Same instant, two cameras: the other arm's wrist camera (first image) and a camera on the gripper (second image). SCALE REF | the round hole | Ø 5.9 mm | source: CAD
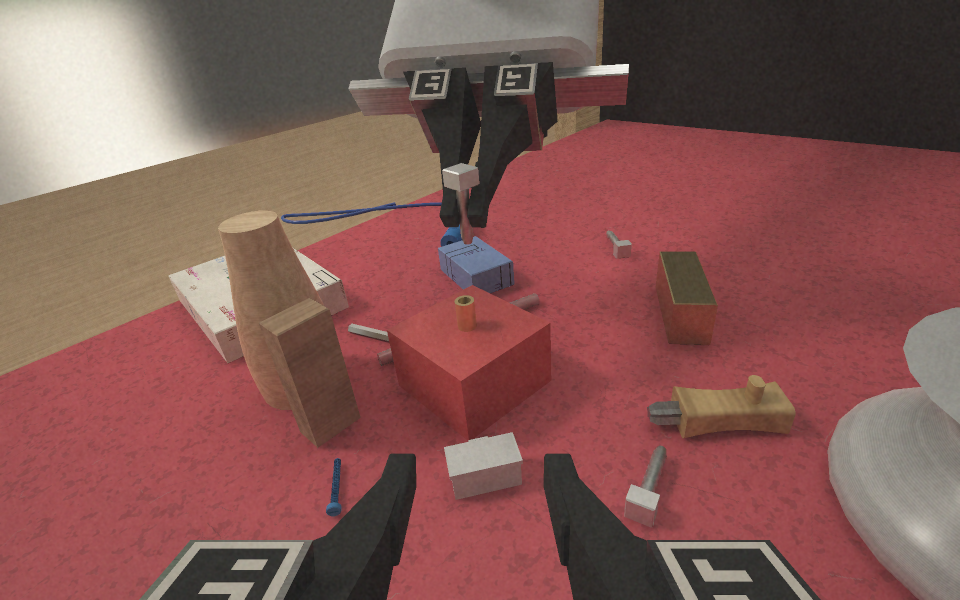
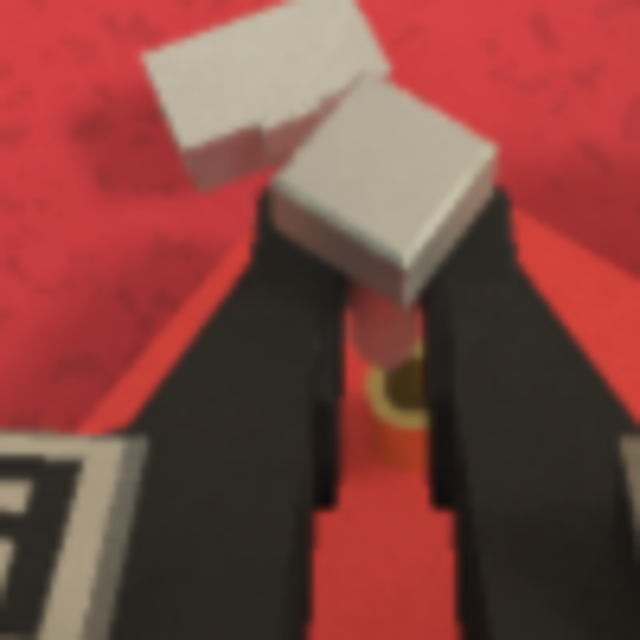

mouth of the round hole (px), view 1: [464, 300]
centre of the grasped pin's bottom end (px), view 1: [467, 242]
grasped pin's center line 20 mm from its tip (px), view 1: [463, 199]
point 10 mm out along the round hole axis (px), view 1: [462, 281]
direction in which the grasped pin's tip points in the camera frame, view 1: [0.08, 0.85, 0.52]
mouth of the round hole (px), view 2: [414, 385]
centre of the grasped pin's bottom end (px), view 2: [383, 348]
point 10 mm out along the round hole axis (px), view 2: [415, 348]
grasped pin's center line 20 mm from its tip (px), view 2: [383, 247]
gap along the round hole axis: 26.1 mm
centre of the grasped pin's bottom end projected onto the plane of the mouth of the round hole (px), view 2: [383, 446]
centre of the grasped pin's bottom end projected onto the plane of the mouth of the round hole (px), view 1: [473, 293]

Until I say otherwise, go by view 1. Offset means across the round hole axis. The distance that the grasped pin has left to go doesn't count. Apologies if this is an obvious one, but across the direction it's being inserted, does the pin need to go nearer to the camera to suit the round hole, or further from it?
nearer

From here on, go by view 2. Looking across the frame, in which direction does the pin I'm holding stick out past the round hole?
To the left.
